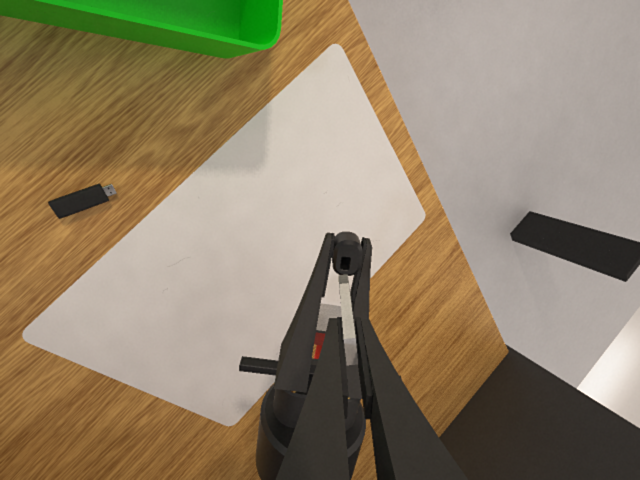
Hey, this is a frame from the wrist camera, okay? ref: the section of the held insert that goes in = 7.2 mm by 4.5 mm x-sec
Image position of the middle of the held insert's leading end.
[343, 281]
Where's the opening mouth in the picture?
[345, 263]
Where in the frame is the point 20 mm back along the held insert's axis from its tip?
[346, 305]
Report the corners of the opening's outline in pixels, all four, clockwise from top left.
[341, 256], [350, 257], [348, 270], [340, 269]
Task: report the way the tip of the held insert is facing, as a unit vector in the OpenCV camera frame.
[0.01, -0.38, 0.93]
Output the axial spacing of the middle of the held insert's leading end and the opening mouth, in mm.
22.6
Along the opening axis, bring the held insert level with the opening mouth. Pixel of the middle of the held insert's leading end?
[341, 261]
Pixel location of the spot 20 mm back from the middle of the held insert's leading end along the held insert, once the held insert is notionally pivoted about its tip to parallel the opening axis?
[346, 303]
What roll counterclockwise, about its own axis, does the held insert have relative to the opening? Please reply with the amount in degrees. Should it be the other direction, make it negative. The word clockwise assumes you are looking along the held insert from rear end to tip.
13
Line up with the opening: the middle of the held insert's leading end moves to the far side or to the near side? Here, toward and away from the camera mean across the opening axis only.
far side
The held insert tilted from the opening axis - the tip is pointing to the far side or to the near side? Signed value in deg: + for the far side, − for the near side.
-2
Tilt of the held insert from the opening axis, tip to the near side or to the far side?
near side
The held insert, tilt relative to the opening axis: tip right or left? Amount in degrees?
1 deg right
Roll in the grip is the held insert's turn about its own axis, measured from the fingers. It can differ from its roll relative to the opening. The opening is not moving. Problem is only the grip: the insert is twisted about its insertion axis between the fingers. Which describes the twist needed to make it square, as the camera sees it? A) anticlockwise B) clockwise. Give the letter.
B
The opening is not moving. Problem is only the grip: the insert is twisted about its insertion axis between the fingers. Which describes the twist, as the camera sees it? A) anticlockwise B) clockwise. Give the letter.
A
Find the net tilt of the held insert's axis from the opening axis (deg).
2
